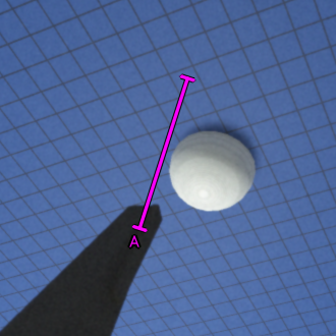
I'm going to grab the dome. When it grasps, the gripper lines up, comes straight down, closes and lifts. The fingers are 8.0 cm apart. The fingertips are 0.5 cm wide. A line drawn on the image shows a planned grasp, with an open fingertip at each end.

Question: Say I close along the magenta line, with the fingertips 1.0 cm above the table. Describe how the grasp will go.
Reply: The fingers miss it, and close on air.
